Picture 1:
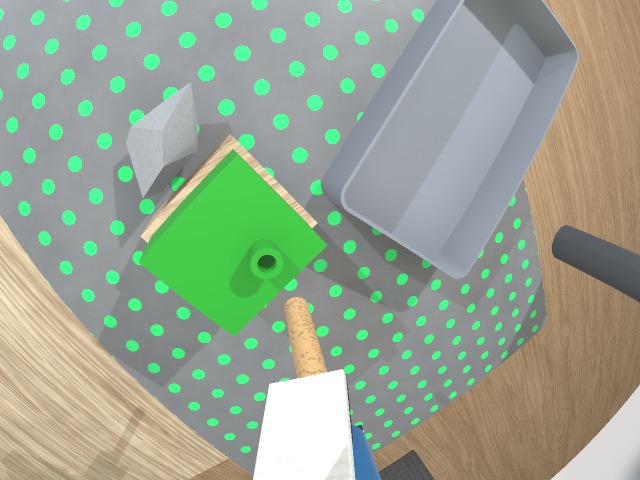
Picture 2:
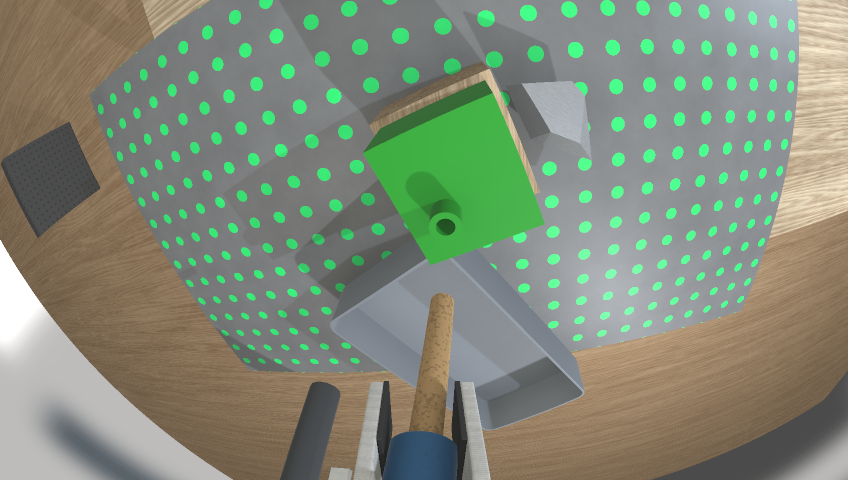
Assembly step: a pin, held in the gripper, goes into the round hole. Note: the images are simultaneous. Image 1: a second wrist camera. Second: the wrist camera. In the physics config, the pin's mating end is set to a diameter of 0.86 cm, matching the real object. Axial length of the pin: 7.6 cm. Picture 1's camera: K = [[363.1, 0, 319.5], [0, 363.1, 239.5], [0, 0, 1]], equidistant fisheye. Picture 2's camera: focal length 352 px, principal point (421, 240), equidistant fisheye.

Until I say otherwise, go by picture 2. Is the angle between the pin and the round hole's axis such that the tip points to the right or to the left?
right
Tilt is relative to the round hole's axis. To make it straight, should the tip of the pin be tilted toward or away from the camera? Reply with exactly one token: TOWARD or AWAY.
TOWARD
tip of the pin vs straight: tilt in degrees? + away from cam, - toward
+7°
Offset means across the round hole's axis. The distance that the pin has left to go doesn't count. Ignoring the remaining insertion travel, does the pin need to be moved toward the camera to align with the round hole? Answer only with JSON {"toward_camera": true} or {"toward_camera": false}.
{"toward_camera": true}
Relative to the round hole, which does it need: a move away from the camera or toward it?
toward
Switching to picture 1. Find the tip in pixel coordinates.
(296, 307)
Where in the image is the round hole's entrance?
(267, 263)
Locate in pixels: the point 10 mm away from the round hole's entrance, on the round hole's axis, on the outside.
(270, 272)
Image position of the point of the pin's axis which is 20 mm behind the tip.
(304, 341)
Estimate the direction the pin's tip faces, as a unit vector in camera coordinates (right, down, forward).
[-0.18, -0.38, 0.91]
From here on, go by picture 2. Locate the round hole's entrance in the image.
(445, 227)
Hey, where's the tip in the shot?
(442, 302)
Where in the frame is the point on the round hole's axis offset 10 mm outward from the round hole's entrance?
(444, 239)
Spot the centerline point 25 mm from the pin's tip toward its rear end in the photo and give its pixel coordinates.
(436, 350)
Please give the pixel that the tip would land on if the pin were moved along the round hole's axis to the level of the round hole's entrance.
(446, 234)
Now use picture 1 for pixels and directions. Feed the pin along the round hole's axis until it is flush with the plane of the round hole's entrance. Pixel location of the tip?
(274, 260)
